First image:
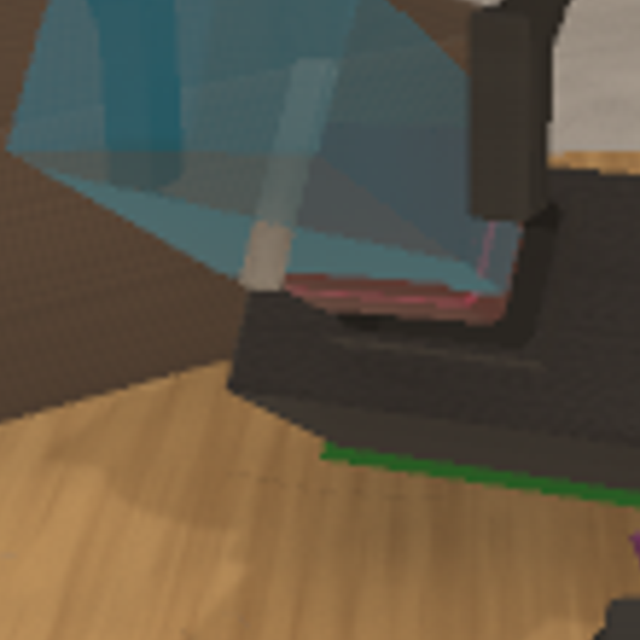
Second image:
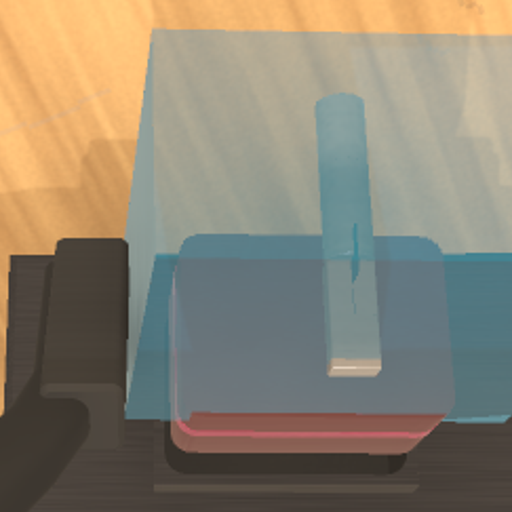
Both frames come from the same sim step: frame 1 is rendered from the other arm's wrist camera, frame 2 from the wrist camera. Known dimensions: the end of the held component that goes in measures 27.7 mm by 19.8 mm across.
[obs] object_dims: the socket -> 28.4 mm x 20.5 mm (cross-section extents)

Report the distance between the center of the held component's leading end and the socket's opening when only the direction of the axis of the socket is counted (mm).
8 mm
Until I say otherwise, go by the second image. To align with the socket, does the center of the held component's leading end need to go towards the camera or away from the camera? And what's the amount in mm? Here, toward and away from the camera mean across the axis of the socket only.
0 mm
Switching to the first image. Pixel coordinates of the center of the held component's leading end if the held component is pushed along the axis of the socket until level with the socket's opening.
[446, 263]
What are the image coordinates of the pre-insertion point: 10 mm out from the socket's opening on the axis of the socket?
[418, 240]
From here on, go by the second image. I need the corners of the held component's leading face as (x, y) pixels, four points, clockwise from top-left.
[173, 292], [398, 294], [410, 452], [176, 450]
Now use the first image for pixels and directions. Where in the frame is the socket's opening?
[447, 264]
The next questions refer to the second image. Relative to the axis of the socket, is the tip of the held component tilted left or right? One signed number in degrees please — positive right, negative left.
-4.0
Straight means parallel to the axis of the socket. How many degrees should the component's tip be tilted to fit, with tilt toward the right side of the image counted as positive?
4.0°
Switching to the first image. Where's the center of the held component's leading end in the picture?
[424, 244]
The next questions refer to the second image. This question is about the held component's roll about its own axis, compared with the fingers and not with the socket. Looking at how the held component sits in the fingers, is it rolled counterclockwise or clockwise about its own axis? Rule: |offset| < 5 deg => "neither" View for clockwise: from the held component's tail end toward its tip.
neither
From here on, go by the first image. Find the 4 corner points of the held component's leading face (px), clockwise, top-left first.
[351, 171], [533, 180], [502, 323], [319, 308]
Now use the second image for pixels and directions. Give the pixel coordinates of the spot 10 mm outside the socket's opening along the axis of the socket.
[290, 365]
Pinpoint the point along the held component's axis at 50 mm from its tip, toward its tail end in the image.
[388, 190]
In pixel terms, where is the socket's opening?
[283, 390]
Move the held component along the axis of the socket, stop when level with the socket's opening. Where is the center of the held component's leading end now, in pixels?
[284, 390]
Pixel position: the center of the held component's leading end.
[289, 371]
